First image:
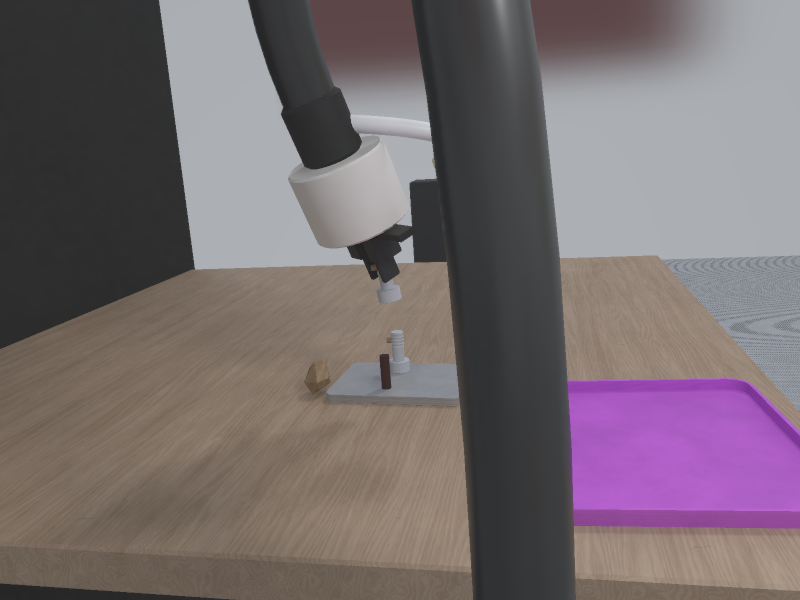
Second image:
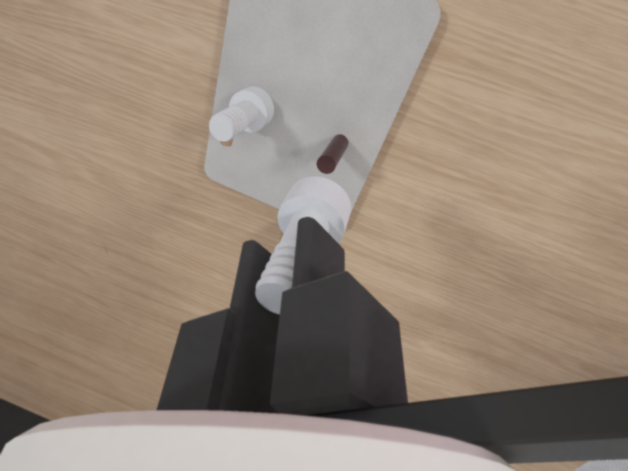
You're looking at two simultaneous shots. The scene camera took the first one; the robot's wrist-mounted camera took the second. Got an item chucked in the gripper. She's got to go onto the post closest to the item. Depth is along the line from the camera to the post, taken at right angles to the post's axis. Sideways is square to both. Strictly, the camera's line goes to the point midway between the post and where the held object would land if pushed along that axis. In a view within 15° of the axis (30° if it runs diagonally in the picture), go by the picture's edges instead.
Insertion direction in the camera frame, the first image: [0.07, 0.97, 0.23]
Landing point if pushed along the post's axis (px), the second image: (349, 148)

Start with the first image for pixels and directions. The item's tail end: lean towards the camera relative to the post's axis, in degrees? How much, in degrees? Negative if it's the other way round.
0
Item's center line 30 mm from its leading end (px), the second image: (289, 273)
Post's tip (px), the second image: (326, 164)
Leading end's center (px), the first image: (390, 300)
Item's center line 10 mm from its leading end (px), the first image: (387, 288)
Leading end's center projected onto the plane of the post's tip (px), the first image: (394, 357)
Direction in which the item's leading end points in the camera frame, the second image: [0.26, -0.64, 0.73]

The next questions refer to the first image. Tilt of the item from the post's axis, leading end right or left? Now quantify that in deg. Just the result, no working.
Right, 8 degrees

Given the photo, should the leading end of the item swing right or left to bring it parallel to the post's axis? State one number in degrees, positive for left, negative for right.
+8
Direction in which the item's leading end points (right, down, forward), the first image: [0.20, 0.95, 0.23]
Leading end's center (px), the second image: (319, 204)
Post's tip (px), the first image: (384, 355)

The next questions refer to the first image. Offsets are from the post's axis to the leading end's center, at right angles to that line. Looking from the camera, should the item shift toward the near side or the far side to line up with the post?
Far side

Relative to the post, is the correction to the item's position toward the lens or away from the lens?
Away from the lens
